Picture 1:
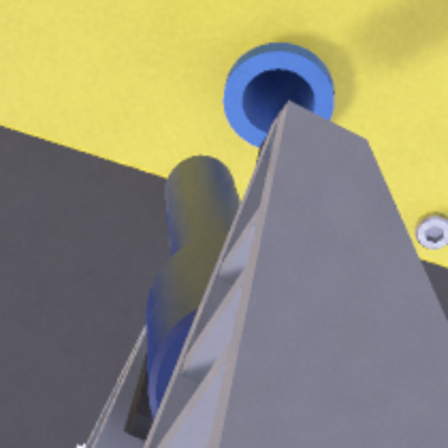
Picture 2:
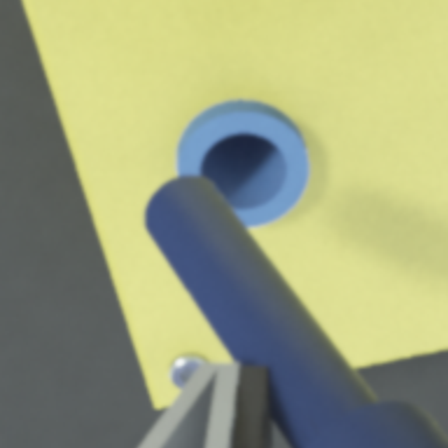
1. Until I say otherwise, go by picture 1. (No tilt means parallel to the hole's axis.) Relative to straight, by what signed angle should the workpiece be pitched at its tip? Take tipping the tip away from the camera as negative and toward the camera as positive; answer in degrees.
+17°
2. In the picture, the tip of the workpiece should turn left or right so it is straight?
right
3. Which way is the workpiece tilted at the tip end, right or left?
Left
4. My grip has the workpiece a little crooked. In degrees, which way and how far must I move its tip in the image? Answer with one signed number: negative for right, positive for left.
-7°
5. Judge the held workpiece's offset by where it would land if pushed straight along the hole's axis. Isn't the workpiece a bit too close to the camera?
No
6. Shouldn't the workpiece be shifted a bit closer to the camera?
Yes
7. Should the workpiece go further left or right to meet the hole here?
right
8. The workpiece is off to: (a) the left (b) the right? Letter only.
a
